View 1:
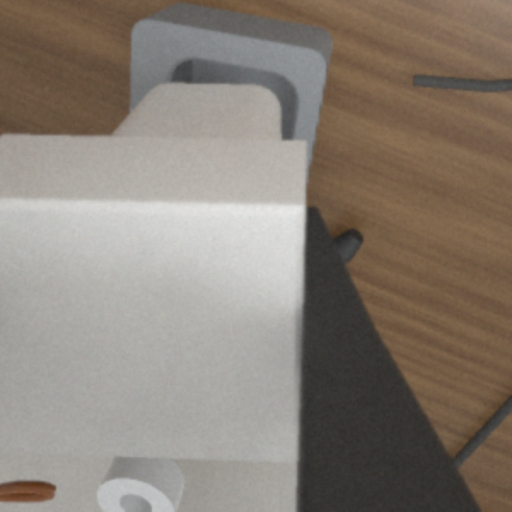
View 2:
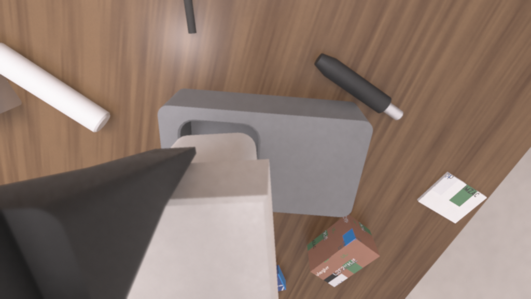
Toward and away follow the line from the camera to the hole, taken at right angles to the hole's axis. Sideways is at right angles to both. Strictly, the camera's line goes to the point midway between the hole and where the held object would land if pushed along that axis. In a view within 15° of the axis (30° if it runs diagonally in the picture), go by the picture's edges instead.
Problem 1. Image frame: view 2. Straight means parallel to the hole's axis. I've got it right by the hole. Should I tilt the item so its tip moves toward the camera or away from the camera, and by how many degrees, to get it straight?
Tip toward the camera, 6°

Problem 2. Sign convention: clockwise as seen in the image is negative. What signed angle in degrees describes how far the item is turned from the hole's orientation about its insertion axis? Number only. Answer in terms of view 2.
8

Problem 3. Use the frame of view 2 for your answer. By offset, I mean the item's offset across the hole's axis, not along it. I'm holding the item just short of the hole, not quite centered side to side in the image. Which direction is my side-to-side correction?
Leftward.
